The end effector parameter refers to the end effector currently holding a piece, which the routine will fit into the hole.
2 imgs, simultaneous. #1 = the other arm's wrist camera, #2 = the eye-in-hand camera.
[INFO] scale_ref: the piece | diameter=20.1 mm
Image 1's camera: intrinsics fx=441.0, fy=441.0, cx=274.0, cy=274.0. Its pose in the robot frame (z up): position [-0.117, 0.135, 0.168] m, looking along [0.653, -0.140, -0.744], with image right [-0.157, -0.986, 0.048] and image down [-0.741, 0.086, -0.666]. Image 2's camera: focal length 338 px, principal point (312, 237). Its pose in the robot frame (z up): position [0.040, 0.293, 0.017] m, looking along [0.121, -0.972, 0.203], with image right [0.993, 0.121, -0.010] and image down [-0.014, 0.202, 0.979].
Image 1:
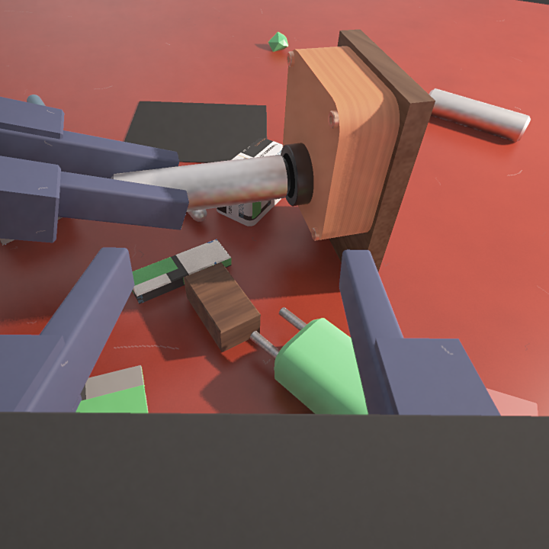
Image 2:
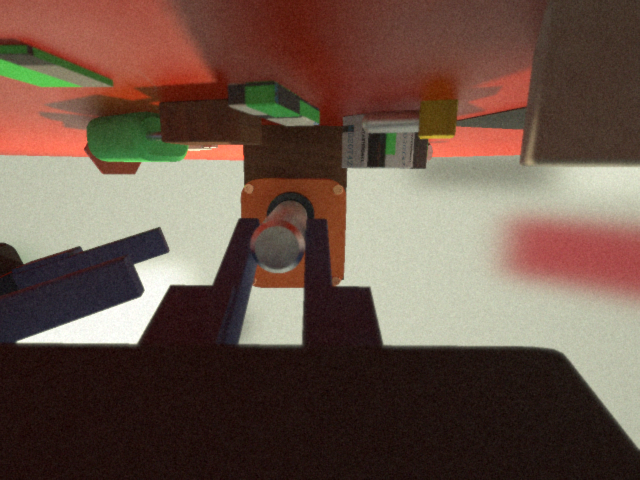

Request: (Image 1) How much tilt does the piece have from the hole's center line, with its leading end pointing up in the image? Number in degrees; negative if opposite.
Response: 0

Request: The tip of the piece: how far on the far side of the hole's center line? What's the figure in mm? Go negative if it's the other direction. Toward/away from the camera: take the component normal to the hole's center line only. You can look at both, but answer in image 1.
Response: -0.2
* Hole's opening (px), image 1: (288, 175)
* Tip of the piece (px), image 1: (285, 176)
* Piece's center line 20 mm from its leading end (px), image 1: (243, 181)
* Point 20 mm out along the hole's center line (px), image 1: (246, 181)
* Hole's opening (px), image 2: (290, 216)
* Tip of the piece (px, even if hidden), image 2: (290, 217)
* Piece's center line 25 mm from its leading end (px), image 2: (287, 224)
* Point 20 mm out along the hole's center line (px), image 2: (288, 221)
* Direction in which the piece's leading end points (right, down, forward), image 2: [0.00, -0.20, 0.98]
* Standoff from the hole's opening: 1.5 mm
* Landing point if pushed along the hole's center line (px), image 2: (290, 216)
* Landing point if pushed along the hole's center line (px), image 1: (288, 175)

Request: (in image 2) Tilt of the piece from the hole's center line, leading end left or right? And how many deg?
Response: 0 degrees
